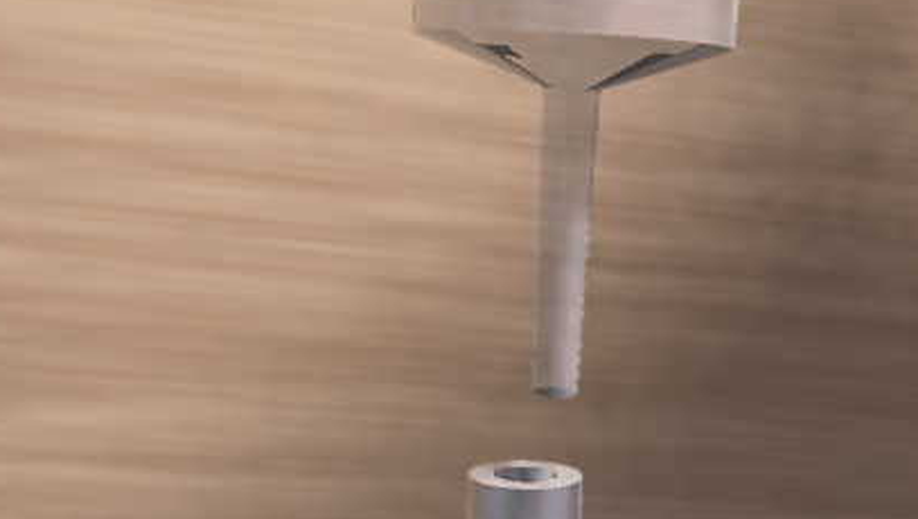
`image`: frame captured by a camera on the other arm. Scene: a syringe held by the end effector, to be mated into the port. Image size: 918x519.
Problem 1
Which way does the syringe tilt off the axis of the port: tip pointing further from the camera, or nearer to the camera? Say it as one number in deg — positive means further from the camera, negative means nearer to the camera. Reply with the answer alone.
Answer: +3
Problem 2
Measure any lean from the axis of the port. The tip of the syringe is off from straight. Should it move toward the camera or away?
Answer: toward
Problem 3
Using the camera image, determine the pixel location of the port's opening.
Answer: (525, 474)
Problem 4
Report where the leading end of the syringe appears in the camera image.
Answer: (554, 392)
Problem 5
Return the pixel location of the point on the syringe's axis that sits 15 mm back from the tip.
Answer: (566, 176)
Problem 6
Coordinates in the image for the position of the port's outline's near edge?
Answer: (524, 482)
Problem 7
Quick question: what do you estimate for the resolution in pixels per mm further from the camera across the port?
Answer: 3.5
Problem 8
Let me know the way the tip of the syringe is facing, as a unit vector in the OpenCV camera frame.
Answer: [-0.05, 0.98, 0.20]
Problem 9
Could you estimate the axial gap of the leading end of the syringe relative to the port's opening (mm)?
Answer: 6
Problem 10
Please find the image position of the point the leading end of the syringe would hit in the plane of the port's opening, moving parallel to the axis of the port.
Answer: (551, 477)
